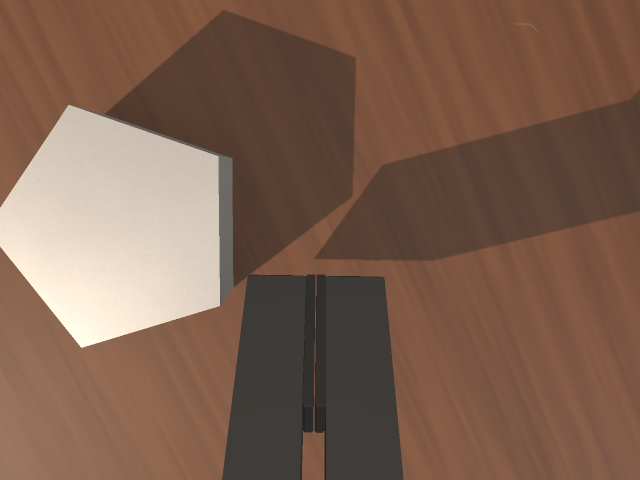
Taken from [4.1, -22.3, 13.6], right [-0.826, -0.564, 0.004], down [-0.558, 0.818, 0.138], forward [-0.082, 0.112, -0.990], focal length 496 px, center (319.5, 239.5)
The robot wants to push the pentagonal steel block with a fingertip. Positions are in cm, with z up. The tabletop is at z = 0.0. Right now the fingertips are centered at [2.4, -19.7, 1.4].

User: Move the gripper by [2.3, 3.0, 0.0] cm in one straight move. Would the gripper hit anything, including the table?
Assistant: Yes.

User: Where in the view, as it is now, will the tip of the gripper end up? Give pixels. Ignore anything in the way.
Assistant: [174, 337]

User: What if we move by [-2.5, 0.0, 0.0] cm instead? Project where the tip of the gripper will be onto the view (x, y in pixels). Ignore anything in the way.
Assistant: [395, 344]
